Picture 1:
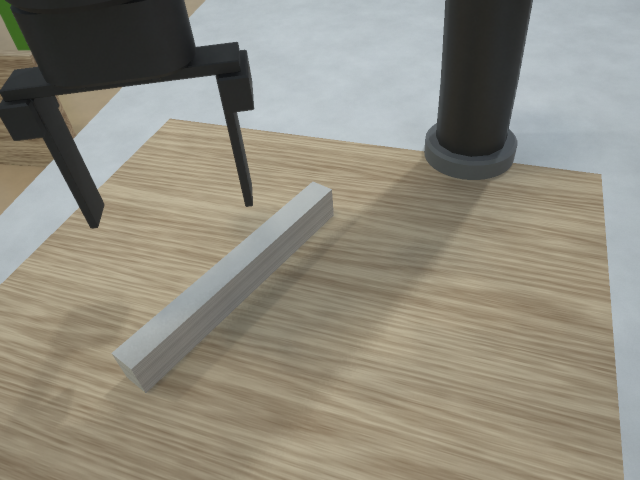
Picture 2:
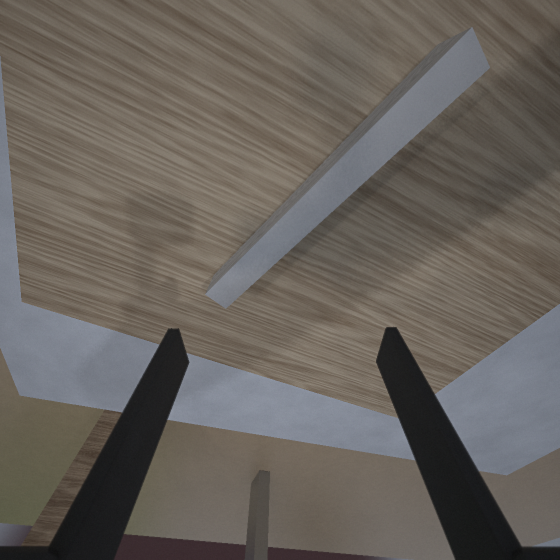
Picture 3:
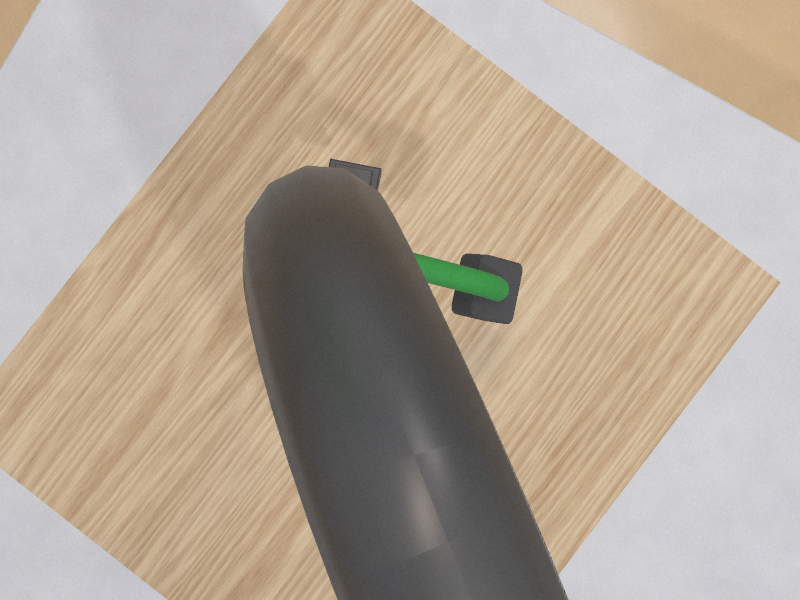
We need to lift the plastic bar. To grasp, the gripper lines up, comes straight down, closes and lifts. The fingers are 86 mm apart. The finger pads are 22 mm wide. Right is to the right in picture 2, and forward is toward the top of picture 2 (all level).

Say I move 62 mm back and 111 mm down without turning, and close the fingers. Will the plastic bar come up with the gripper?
No
